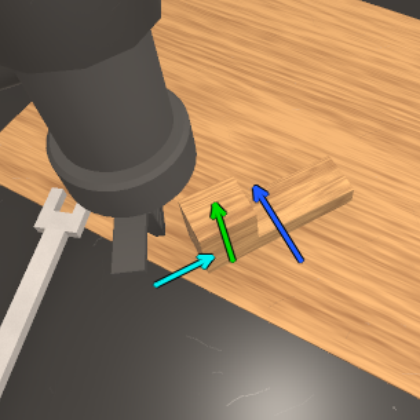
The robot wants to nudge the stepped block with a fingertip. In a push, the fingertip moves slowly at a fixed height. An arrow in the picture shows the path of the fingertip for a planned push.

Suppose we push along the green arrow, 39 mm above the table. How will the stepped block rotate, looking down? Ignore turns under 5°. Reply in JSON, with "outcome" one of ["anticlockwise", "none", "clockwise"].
{"outcome": "clockwise"}
